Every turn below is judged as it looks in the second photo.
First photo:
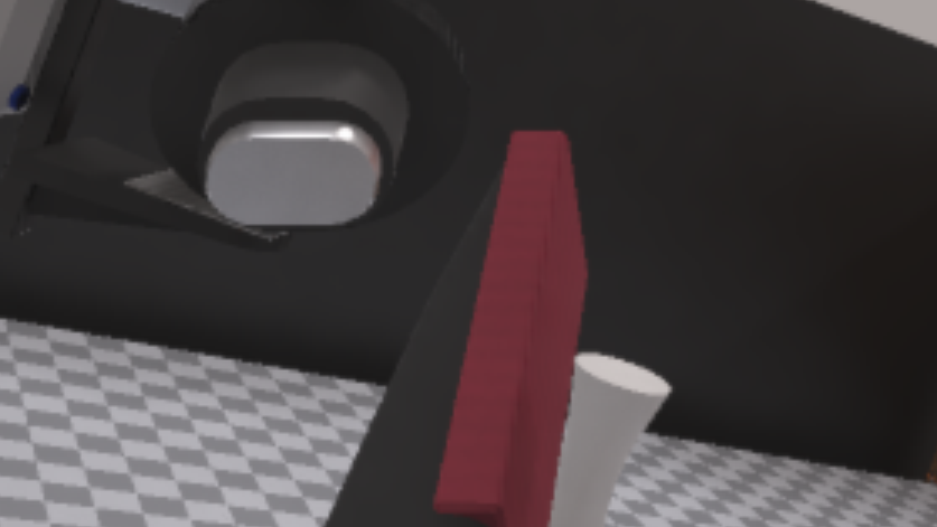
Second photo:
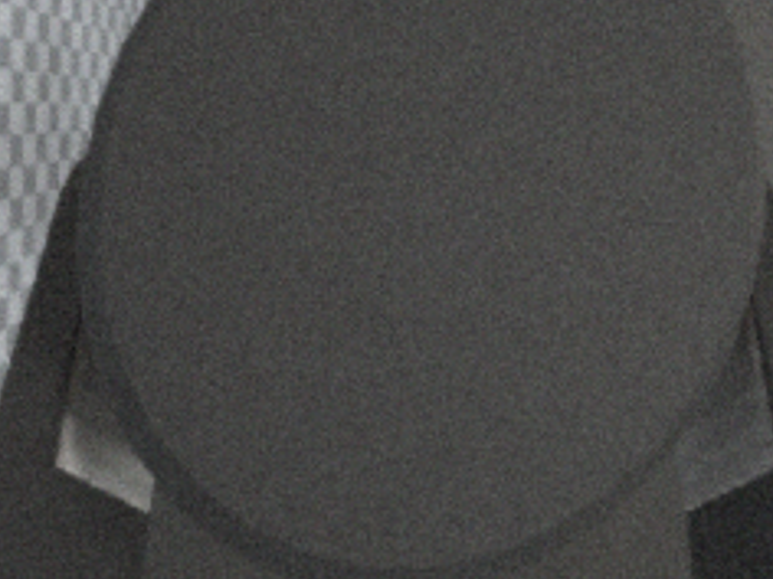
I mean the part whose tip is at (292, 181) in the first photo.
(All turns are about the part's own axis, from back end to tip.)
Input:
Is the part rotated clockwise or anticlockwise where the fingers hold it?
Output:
Clockwise
